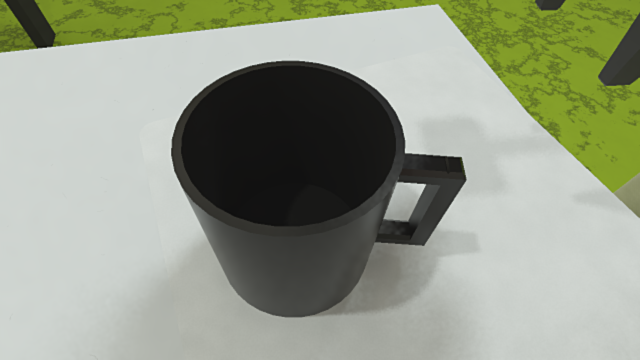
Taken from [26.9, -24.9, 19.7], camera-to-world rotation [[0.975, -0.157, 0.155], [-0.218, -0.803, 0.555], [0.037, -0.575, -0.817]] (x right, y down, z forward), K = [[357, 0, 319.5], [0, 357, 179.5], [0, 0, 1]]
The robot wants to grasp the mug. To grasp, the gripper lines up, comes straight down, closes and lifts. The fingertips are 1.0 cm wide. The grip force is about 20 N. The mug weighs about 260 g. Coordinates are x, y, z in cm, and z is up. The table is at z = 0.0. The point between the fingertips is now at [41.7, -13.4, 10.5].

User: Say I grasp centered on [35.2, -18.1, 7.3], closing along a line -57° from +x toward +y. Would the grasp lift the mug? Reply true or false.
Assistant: false
